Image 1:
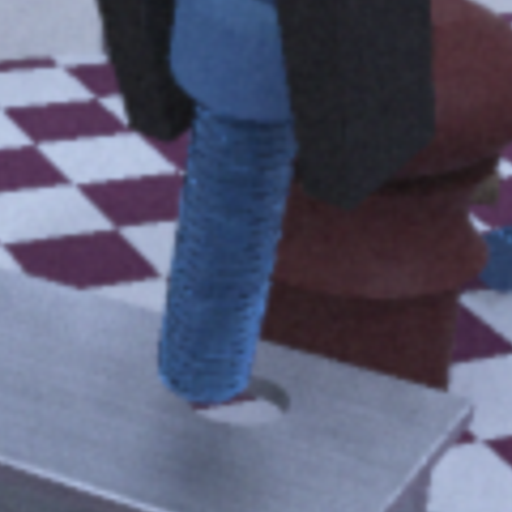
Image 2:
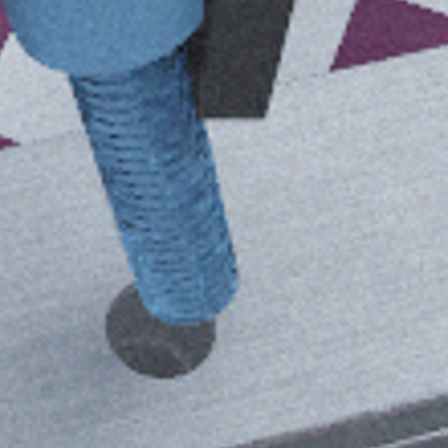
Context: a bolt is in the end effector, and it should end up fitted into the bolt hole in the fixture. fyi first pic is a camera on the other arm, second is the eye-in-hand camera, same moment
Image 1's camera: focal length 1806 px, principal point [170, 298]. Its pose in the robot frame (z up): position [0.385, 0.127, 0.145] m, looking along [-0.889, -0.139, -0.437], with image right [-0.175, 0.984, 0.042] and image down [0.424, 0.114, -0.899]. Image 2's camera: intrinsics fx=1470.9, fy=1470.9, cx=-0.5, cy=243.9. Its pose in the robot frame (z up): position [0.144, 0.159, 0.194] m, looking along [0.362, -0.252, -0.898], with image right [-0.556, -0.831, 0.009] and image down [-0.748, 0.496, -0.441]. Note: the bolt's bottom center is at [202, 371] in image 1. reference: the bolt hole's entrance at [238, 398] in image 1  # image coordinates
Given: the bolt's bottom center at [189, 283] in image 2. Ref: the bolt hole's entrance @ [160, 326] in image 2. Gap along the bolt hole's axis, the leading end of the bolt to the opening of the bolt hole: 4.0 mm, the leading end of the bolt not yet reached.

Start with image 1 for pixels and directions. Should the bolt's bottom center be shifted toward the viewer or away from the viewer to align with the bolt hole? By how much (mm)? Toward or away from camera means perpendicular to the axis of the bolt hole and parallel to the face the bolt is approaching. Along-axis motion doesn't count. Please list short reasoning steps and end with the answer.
Image 1: bottom at [202, 371], bolt hole at [238, 398]
Image 2: bottom at [189, 283], bolt hole at [160, 326]
Let g be the gap along the axis, d the offset away from image 1's camera, and s the offset to the right in image 1
s ≈ -4.7 mm
In image 1 it looks 3.1 mm out along the axis: 0.88 g + 0.48 d + 0.01 s = 3.1
In image 2 it looks 1.8 mm across the axis (right is positive): 0.84 d - 0.54 s = 1.8
Solving: g = 4.1 mm, d = -0.9 mm
=> 0.9 mm away

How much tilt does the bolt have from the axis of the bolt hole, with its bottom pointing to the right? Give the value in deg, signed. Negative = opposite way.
-5

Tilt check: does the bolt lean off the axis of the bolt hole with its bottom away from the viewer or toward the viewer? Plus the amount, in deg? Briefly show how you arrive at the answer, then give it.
If it were straight, the bolt would be seen about 62° from end-on
It's seen about 44° from end-on
Its top leans 62 - 44 = 18° toward the viewer, so its bottom points away from the viewer
=> 18° away
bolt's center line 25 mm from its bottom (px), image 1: [229, 220]
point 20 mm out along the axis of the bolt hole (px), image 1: [248, 253]
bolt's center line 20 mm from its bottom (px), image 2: [159, 178]
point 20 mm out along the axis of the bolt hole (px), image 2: [181, 252]
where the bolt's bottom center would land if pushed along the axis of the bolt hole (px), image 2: [184, 298]
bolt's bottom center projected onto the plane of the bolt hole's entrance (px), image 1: [201, 399]

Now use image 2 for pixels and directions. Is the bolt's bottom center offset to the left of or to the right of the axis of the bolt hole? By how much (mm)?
1.7 mm right
